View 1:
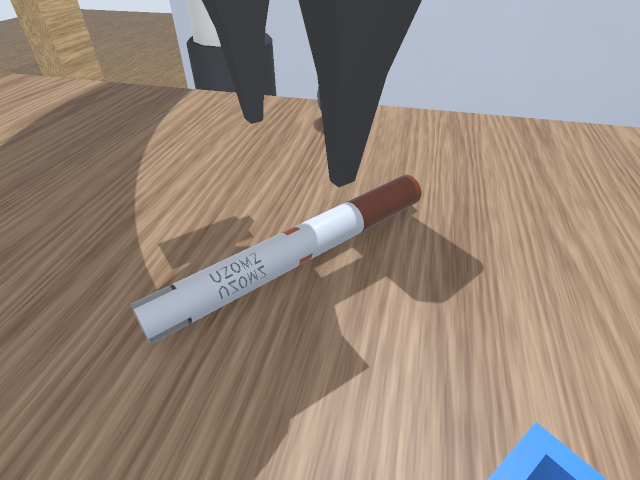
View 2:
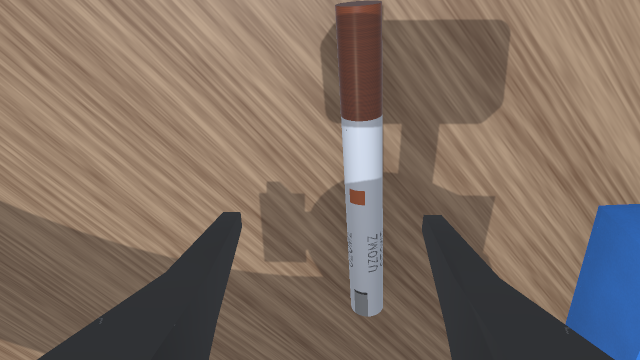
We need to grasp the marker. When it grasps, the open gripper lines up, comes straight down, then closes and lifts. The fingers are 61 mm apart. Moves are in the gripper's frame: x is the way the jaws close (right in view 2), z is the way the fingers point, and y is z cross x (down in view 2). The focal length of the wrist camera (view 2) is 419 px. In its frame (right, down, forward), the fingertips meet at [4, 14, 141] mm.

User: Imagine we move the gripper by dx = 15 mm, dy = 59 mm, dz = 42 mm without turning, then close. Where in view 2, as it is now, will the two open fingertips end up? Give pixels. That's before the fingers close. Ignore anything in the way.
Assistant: [299, 272] and [423, 275]

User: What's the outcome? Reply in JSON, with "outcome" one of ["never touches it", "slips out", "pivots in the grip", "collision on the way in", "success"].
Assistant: {"outcome": "success"}
